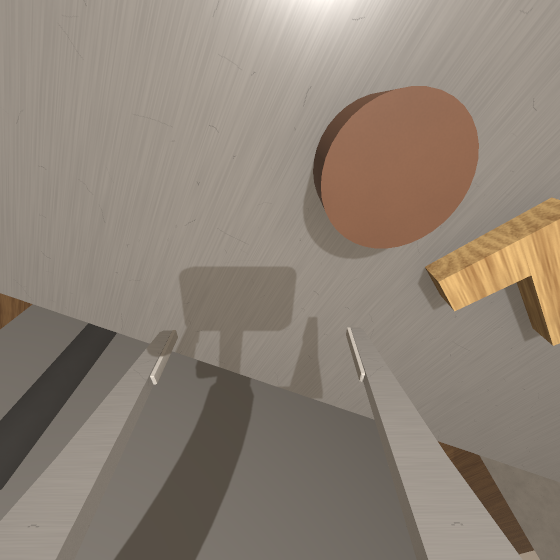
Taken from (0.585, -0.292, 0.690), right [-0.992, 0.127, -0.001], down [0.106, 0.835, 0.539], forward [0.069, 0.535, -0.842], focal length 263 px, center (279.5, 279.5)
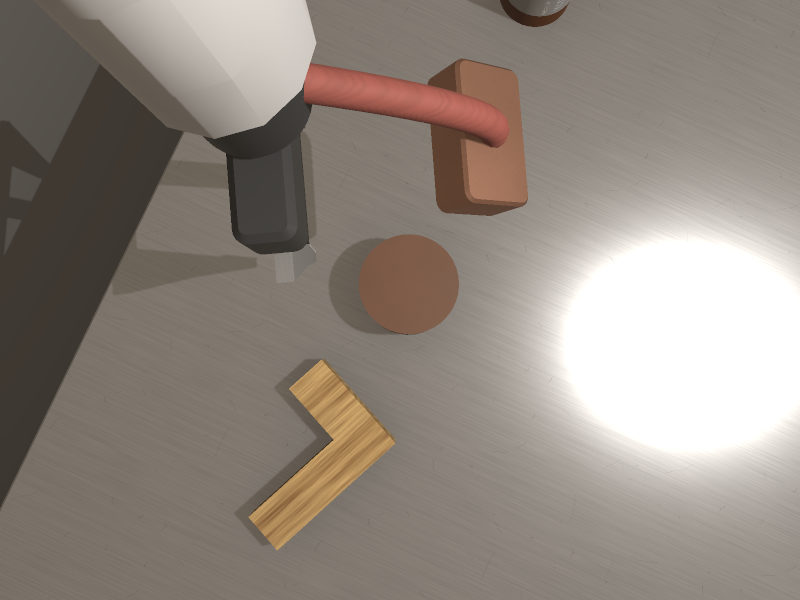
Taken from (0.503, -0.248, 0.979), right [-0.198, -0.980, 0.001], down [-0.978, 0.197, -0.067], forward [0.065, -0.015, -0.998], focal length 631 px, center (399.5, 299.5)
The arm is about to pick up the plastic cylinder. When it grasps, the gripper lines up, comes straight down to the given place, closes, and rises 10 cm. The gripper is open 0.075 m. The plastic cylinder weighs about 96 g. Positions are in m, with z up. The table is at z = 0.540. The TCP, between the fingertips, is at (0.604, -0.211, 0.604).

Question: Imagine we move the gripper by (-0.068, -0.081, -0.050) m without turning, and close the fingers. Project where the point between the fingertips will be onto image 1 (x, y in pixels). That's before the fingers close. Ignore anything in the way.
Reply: (396, 91)

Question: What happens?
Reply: It slips out as the fingers close.
